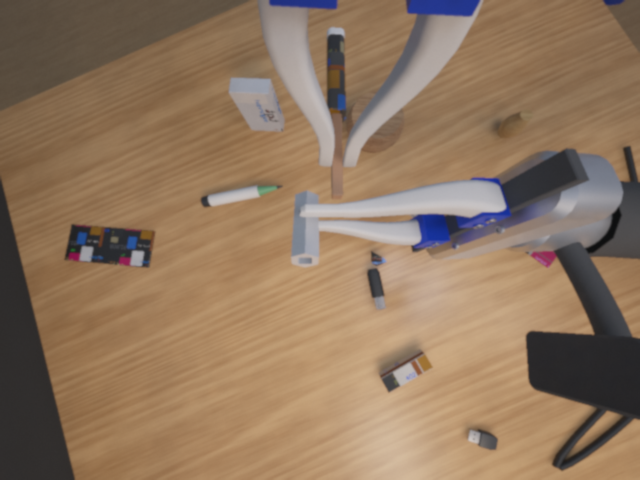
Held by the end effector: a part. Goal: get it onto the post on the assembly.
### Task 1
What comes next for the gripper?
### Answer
Tilt the part's rear end 14.1 degrees away from the camera, pivoting on its leading end. Shift the part 17 mm right and 1 mm away from the camera. Then push it straight on.

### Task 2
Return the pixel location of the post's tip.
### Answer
[337, 197]

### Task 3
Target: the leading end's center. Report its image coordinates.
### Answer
[306, 199]

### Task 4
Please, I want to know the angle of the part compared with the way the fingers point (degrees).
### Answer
97.2

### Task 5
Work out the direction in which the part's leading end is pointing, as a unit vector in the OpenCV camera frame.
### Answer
[-0.01, -0.84, 0.54]

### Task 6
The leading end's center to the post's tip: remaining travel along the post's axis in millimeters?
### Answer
2 mm

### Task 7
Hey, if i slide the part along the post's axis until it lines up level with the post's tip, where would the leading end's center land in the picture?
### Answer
[307, 196]

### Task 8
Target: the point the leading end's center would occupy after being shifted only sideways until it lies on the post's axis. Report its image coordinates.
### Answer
[337, 200]
